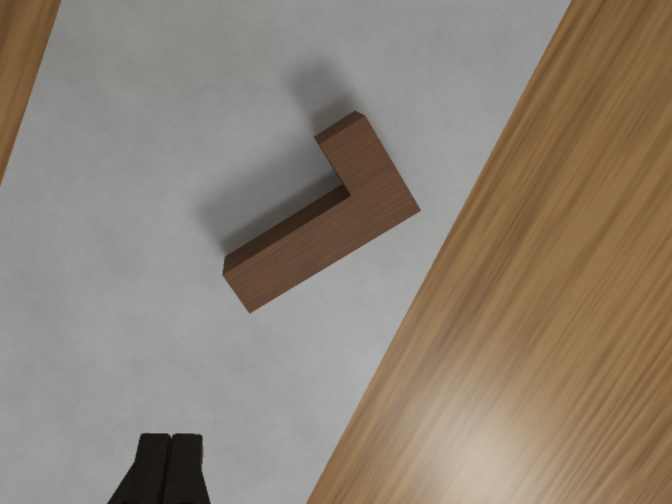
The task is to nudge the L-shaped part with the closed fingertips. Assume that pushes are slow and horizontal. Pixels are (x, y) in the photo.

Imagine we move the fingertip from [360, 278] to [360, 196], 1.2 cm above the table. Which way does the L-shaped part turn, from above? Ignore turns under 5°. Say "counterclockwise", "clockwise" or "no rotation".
counterclockwise

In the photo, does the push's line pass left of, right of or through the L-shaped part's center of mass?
Right of it
